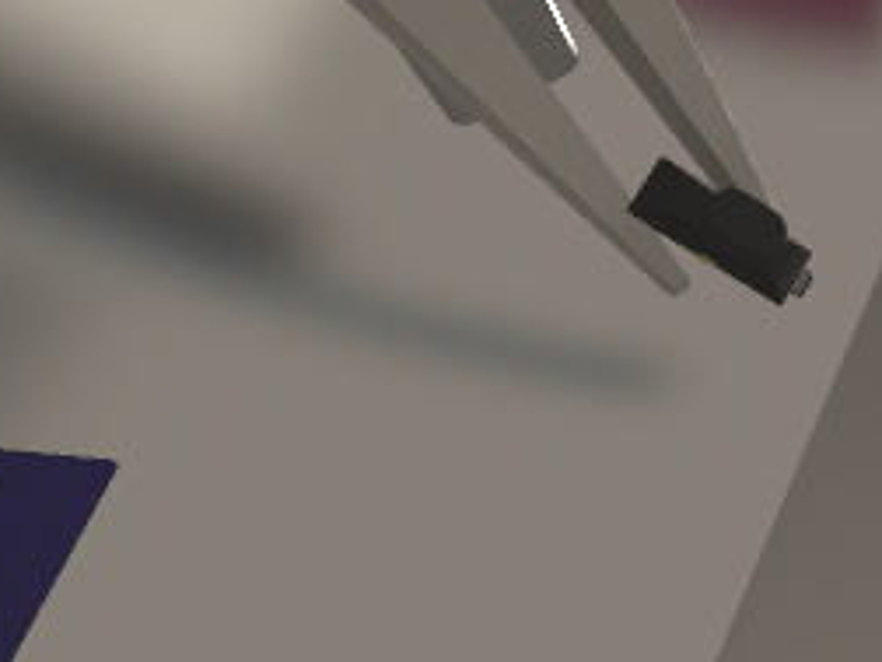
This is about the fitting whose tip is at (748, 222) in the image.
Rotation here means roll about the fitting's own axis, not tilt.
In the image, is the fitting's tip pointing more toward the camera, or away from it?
toward

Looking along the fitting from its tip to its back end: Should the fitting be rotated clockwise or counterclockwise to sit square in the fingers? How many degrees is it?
clockwise, 24°

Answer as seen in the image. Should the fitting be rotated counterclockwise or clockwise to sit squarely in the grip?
clockwise

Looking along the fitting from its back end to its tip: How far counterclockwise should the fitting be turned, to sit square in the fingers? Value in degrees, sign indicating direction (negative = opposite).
24
